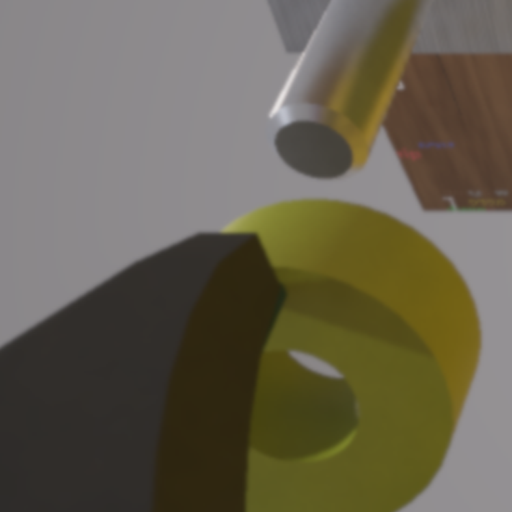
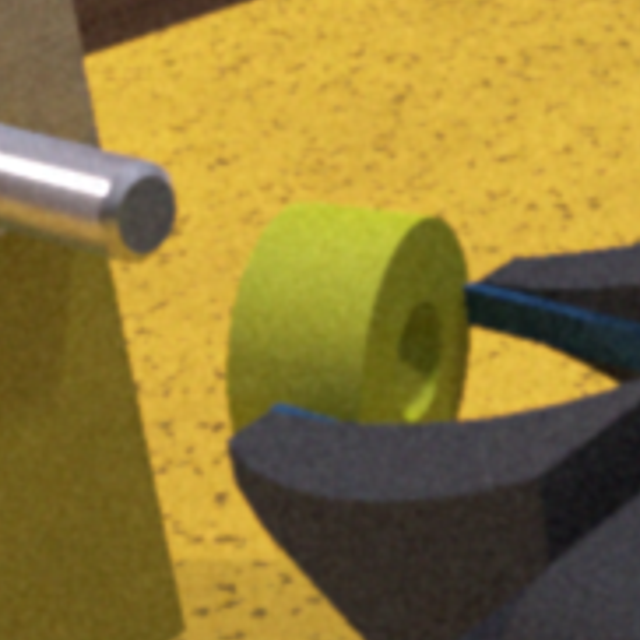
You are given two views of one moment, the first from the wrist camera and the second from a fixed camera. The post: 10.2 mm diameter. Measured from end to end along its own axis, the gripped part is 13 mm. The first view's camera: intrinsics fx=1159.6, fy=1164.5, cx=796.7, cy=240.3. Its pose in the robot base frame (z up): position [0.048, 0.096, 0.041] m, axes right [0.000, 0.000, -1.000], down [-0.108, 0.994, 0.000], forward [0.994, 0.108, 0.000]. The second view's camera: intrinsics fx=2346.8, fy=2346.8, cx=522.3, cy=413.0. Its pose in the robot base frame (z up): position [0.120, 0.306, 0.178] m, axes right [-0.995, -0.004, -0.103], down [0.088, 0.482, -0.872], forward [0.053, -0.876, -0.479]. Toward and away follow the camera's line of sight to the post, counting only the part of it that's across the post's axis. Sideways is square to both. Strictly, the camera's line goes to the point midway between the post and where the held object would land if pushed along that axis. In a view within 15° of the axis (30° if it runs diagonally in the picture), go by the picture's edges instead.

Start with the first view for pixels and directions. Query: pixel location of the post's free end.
(314, 150)
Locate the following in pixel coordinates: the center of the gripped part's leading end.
(337, 327)
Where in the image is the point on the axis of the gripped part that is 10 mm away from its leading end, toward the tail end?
(302, 387)
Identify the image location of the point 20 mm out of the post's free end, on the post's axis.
(247, 293)
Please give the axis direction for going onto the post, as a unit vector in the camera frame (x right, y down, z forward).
[0.00, -0.70, 0.72]
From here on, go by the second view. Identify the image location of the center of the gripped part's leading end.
(288, 342)
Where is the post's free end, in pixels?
(147, 214)
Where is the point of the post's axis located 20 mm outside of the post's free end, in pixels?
(298, 253)
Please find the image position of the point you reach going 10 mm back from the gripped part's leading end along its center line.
(389, 356)
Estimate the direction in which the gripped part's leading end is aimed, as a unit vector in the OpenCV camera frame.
[-0.94, -0.13, 0.32]
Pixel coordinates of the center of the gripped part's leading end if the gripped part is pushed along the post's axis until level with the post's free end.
(133, 297)
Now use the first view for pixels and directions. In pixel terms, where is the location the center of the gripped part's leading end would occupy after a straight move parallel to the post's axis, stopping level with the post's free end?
(394, 177)
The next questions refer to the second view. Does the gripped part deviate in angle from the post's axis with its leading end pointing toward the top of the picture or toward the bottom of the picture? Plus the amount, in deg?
Down, 7 deg
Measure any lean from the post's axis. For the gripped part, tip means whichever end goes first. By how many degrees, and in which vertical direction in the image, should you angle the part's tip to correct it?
7° up
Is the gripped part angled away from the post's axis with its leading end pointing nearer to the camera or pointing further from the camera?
Nearer
